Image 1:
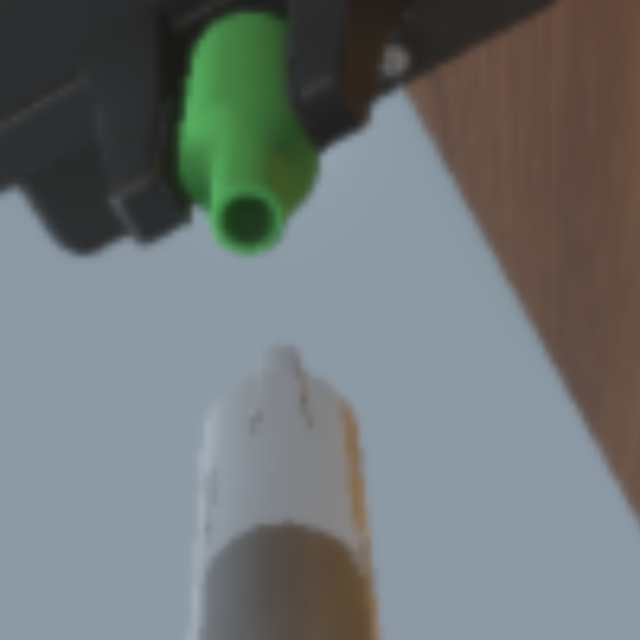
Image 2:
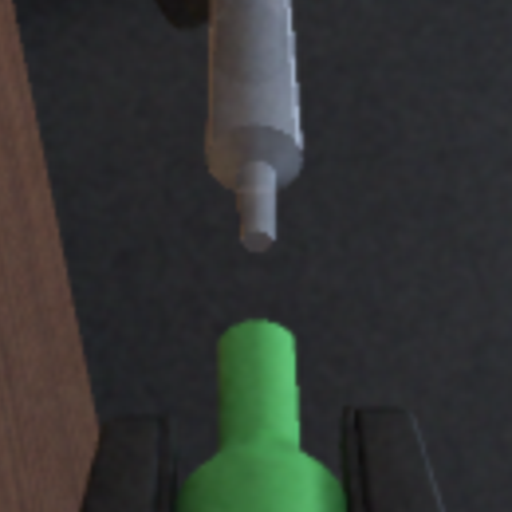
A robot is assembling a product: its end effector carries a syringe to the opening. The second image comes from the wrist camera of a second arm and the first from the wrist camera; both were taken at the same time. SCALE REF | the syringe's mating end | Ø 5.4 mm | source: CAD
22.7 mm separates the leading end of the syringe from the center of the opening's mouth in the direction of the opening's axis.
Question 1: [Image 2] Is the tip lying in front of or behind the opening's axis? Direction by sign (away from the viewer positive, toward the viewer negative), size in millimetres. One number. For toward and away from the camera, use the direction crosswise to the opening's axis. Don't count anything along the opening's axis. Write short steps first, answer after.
Image 2: tip at (257, 241), opening at (256, 341)
Image 1: tip at (280, 363), opening at (247, 220)
Let g be the gap along the axis, d the offset away from image 2's camera, and s the offset to the right in image 2
s ≈ 0.4 mm
In image 2 it looks 13.6 mm out along the axis: 0.8 g - 0.6 d = 13.6
In image 1 it looks 14.3 mm out along the axis: 0.35 g + 0.8 d + 0.49 s = 14.3
Solving: g = 22.8 mm, d = 7.7 mm
=> 7.7
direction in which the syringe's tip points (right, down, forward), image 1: [-0.03, -0.44, 0.90]
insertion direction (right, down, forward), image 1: [-0.03, -0.44, 0.90]
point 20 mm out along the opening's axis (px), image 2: (253, 217)
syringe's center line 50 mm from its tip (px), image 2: (250, 28)
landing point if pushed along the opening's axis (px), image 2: (261, 380)
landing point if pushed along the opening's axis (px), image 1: (278, 277)

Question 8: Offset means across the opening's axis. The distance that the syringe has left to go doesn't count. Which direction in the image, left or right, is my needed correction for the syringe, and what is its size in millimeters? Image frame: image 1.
Left, 3.5 mm

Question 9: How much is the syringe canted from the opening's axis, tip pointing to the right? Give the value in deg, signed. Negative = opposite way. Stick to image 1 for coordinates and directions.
0
